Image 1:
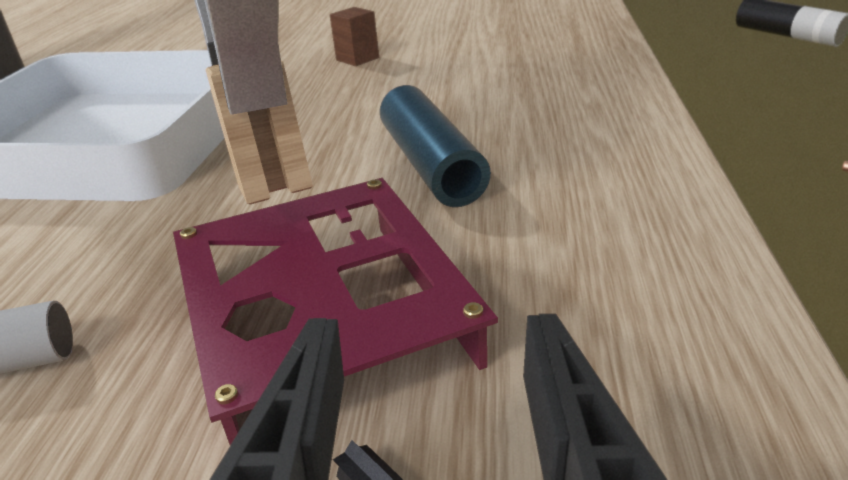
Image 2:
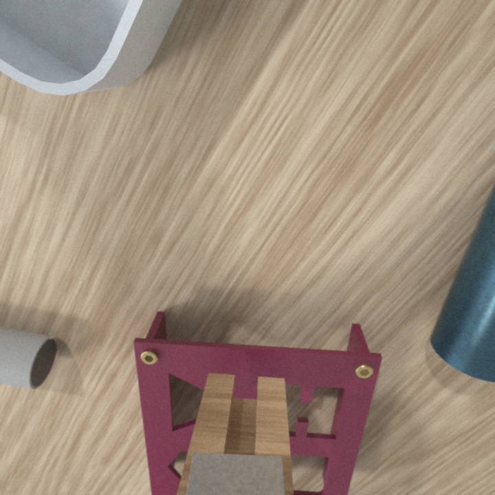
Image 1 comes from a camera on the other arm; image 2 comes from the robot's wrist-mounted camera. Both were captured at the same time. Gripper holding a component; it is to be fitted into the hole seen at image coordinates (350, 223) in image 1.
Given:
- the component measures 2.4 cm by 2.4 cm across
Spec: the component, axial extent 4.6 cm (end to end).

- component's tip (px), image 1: (275, 189)
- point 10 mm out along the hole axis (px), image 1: (346, 200)
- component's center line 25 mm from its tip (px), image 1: (258, 123)
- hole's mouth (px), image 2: (304, 412)
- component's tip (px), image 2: (244, 406)
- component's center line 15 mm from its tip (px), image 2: (241, 440)
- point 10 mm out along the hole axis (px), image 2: (307, 436)
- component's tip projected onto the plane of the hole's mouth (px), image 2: (246, 376)
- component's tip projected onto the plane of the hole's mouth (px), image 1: (282, 219)
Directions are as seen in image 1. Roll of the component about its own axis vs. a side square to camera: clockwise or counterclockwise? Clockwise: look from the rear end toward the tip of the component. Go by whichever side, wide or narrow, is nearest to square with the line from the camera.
counterclockwise
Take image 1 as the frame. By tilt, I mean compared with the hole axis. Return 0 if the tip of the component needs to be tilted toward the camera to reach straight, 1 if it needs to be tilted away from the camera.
1
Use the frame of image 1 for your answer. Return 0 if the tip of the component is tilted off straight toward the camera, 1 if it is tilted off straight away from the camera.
0
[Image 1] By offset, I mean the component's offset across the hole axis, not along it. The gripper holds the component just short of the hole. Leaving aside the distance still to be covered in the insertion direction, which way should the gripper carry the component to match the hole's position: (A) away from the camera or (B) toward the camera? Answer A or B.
B
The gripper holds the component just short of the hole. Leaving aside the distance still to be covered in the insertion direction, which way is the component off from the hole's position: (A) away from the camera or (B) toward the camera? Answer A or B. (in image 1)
A
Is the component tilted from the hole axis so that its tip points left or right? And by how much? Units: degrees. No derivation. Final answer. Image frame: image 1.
right, 3°
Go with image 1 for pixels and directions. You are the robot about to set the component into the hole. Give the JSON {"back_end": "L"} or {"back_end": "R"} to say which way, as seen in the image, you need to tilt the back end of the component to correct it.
{"back_end": "R"}
